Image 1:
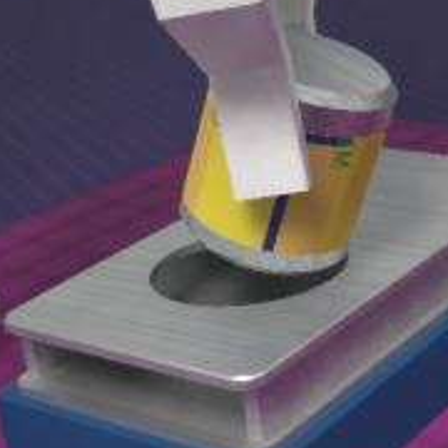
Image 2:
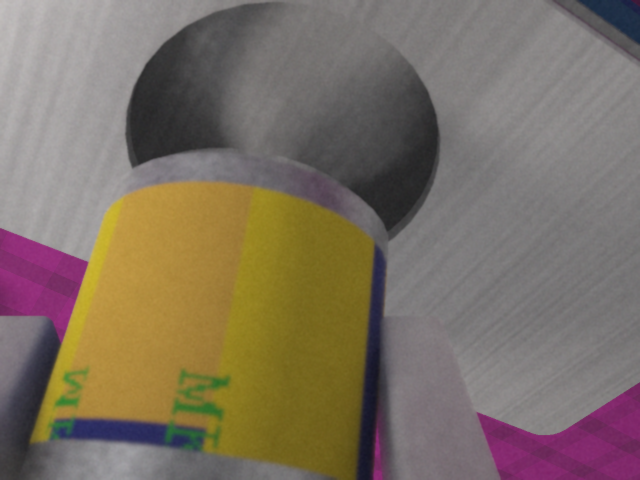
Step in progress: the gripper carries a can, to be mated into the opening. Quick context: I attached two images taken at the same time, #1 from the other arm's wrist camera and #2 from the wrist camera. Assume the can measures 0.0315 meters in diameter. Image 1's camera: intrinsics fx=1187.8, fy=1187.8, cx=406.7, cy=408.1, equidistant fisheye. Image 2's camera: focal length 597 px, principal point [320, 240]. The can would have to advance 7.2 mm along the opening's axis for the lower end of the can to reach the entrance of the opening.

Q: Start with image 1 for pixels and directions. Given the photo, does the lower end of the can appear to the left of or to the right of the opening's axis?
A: right

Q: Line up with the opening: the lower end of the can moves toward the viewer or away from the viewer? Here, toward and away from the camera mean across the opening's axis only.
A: away

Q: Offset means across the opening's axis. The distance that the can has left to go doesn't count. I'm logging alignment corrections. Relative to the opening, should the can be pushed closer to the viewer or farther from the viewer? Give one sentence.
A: It should be pushed farther from the viewer.

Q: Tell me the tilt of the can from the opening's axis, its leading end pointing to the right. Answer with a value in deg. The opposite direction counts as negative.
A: -19.8

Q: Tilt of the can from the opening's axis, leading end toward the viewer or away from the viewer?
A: away

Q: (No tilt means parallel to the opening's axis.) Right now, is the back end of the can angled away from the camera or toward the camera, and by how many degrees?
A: Toward the camera, 9.5 degrees

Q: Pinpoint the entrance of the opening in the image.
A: [248, 264]

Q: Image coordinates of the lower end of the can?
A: [261, 233]

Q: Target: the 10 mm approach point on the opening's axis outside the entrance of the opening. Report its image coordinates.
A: [242, 214]

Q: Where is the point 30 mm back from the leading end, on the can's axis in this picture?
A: [304, 85]

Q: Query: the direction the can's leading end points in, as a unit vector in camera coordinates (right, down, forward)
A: [-0.30, 0.78, 0.55]

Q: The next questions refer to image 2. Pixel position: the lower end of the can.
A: [253, 220]

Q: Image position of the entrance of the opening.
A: [283, 159]

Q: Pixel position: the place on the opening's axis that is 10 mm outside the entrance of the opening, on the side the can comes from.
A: [277, 210]

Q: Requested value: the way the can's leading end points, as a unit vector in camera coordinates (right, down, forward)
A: [0.11, -0.88, 0.47]

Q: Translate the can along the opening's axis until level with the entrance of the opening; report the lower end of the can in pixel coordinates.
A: [259, 184]

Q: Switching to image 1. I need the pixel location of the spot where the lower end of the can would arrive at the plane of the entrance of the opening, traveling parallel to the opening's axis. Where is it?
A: [266, 269]
